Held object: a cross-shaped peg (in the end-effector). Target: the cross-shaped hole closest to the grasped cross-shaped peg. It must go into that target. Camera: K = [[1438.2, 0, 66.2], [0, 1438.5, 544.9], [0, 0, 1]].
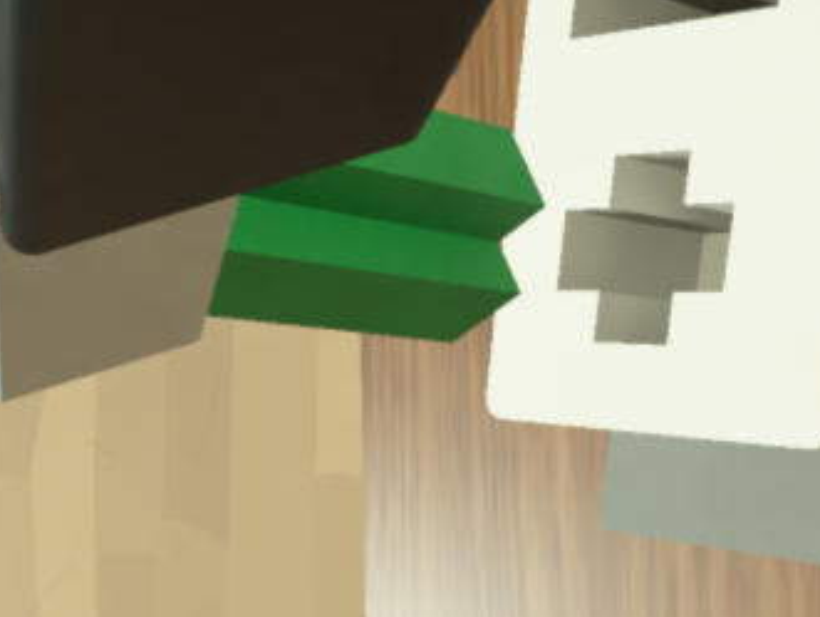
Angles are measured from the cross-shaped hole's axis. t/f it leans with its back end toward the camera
true
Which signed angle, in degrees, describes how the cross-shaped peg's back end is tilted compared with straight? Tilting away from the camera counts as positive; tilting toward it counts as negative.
-2°
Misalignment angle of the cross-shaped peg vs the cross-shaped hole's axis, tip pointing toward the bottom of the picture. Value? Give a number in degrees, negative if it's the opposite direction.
1
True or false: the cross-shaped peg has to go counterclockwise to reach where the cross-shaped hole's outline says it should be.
False.
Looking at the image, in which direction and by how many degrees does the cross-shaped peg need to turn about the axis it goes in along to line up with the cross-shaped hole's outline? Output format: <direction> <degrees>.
clockwise 34
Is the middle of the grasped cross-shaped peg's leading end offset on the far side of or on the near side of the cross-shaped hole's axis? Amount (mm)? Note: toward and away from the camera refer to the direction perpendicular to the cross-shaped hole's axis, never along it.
0 mm
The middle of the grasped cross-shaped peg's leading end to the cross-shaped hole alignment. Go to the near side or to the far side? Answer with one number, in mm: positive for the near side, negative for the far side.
0
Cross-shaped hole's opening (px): (640, 249)
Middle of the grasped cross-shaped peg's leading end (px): (455, 232)
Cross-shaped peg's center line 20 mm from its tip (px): (340, 211)
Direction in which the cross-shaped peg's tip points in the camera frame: [0.80, -0.02, 0.61]
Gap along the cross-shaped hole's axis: 36 mm
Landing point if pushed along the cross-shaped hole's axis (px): (636, 259)
